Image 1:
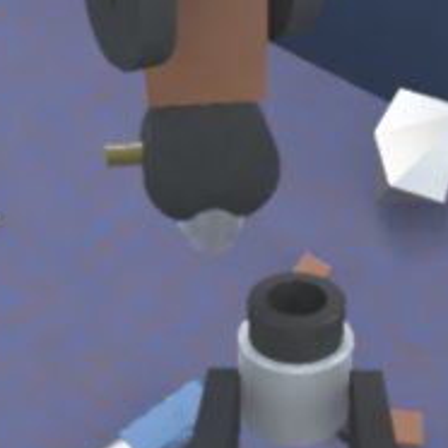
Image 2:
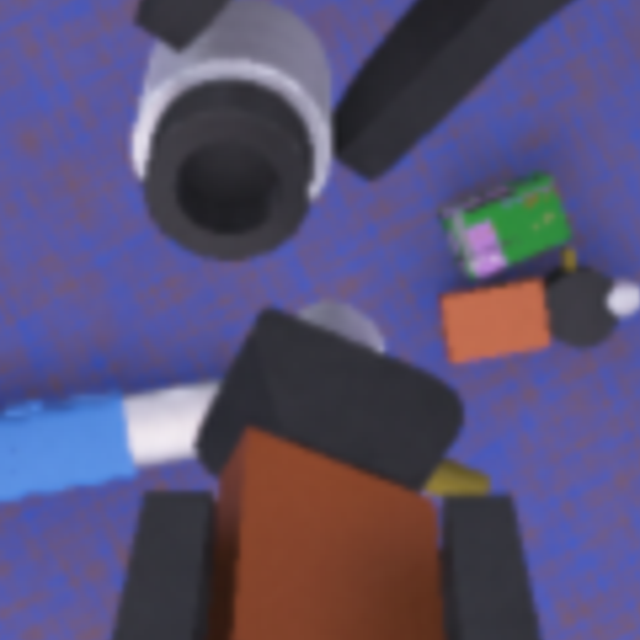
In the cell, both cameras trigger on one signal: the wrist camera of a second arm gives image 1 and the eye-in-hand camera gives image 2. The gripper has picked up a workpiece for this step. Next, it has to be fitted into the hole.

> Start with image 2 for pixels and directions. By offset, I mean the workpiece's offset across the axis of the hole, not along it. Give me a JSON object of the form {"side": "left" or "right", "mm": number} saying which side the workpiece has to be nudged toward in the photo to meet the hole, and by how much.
{"side": "left", "mm": 10}
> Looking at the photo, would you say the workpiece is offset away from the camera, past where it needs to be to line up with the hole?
Yes
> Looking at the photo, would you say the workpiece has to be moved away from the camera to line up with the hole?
No
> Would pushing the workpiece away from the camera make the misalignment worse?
Yes
